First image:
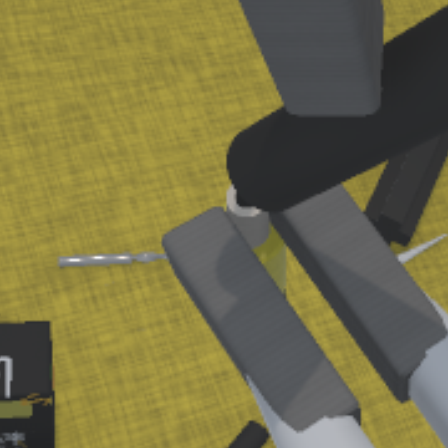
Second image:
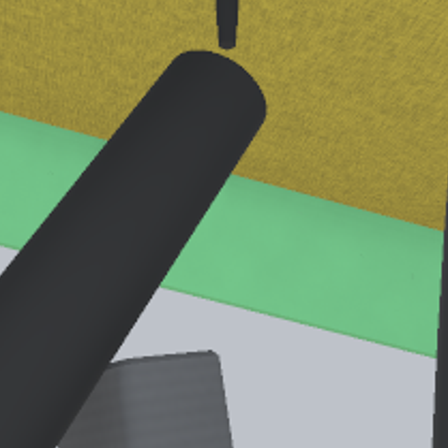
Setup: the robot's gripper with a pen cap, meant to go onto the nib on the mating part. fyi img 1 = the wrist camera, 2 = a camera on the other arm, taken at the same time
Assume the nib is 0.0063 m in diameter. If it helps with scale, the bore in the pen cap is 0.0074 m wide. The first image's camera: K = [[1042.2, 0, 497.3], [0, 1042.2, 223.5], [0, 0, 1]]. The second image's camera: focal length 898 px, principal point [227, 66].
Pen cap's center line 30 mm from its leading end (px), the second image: [49, 326]
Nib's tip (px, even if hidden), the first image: [245, 173]

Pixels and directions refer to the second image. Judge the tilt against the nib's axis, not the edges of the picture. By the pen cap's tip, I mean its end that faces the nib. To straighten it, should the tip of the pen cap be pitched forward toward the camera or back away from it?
The tip should be pitched forward toward the camera.

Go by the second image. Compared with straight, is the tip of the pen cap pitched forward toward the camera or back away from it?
The tip is pitched back away from the camera.

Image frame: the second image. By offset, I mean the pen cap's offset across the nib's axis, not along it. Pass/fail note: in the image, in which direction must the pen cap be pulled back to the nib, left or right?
Right

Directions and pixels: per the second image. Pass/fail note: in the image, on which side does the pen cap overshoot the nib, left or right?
Left
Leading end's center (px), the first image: [265, 170]

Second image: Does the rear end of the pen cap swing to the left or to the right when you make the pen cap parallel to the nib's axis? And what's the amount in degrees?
Right, 26°

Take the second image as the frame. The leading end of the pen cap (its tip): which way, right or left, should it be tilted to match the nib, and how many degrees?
Left, 26°
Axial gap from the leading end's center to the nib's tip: 8 mm
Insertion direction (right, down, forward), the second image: [0.00, -0.87, 0.49]
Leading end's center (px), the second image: [217, 92]
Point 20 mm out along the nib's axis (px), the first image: [240, 109]
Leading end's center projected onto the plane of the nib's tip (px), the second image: [217, 28]
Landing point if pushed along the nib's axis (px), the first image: [265, 191]

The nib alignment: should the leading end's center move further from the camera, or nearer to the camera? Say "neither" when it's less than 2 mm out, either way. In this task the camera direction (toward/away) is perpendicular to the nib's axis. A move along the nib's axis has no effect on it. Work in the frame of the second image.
Further

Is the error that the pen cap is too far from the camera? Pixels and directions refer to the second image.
No
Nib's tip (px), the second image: [227, 45]
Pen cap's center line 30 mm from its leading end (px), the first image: [416, 87]
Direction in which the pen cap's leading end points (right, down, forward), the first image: [-0.68, 0.25, 0.68]

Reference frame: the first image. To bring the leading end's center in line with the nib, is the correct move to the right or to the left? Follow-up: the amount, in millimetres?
Left, 3 mm

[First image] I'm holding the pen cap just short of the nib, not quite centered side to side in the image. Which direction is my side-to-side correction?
Leftward.
